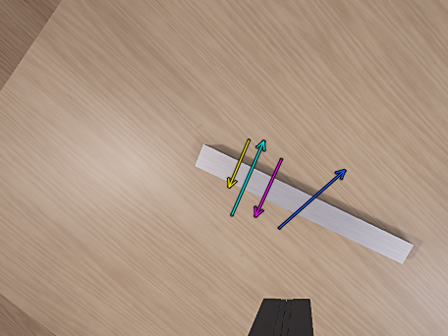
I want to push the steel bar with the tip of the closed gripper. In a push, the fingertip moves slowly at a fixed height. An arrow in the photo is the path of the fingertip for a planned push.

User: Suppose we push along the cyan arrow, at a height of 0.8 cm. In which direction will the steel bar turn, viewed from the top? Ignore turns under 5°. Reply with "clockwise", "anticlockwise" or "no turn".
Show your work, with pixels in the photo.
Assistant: The push goes from (231, 215) to (263, 141).
In the photo, it goes mostly up.
The center of mass is at (307, 205).
The push's line passes left of the center of mass.
Pushing up, left of the center of mass, turns it clockwise.
Answer: clockwise
